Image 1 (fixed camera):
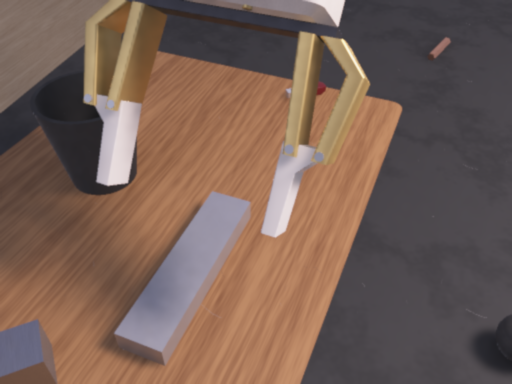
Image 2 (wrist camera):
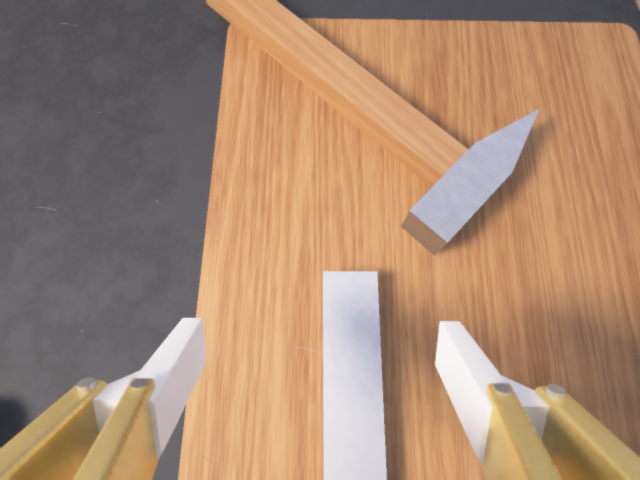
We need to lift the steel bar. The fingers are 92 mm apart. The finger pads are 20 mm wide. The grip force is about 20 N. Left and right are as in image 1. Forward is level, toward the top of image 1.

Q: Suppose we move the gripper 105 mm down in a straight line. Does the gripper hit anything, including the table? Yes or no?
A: Yes
